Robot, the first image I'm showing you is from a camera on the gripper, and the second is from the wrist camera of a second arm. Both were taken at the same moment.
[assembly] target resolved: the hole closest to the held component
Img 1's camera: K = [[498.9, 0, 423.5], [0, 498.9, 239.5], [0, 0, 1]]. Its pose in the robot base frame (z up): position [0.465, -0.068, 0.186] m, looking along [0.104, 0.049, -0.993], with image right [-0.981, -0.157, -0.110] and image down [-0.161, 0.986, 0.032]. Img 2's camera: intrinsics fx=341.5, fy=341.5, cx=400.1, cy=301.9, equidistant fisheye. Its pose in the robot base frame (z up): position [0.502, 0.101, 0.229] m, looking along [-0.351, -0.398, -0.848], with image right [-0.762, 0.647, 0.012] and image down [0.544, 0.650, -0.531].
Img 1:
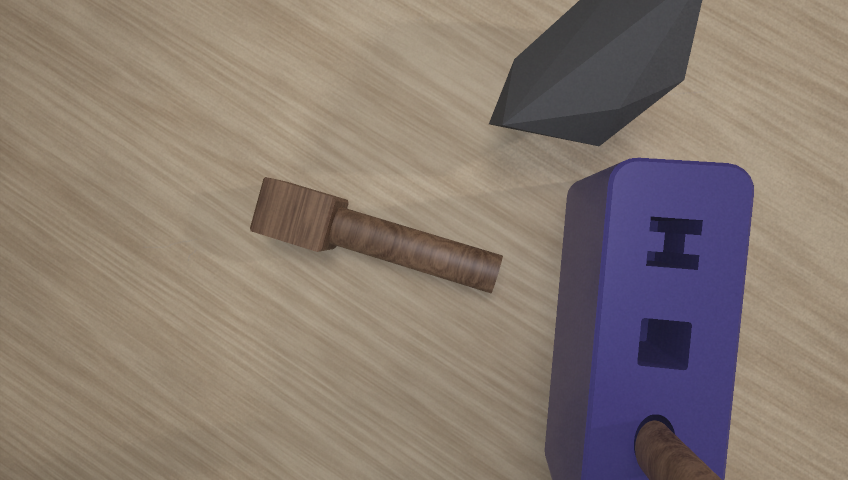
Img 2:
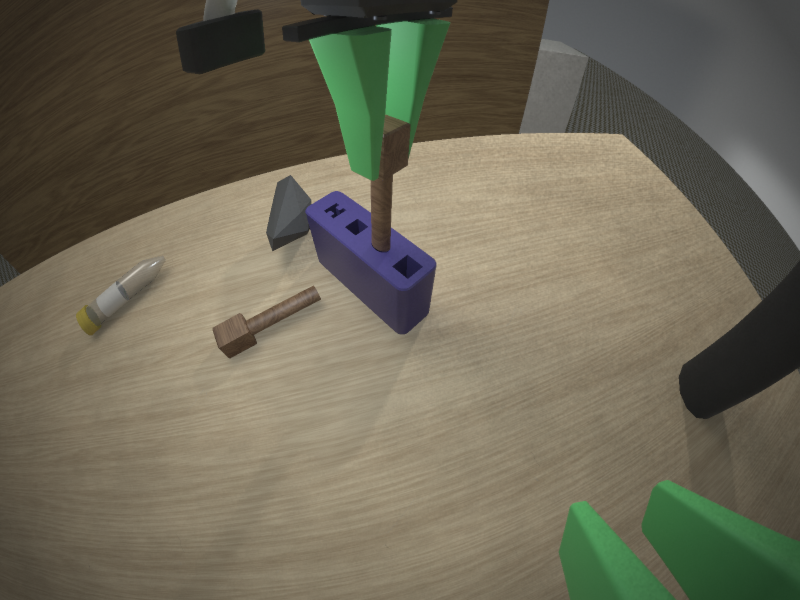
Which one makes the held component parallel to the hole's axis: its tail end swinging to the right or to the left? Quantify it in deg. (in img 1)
3 degrees left

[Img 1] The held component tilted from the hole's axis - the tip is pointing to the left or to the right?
left

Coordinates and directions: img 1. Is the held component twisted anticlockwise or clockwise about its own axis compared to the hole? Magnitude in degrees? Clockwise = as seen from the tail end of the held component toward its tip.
6 degrees anticlockwise

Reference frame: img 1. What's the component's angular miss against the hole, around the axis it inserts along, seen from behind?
6 degrees counterclockwise

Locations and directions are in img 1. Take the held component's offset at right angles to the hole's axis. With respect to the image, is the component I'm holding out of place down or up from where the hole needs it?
down

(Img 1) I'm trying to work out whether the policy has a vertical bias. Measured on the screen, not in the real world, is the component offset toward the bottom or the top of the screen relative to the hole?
Bottom

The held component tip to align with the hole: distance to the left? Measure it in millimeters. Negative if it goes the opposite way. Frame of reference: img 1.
-1
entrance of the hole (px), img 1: (654, 443)
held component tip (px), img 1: (654, 449)
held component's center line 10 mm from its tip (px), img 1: (672, 469)
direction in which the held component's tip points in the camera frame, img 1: [0.06, -0.03, 1.00]
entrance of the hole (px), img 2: (380, 245)
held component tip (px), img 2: (380, 245)
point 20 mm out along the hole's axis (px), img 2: (379, 224)
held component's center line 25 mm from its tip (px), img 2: (381, 216)
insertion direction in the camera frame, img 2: [-0.01, 0.53, 0.85]
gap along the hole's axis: 2 mm
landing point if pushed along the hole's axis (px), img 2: (381, 246)
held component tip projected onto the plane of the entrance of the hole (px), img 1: (652, 446)

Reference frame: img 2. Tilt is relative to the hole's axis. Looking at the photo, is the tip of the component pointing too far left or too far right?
It's pointing too far left.
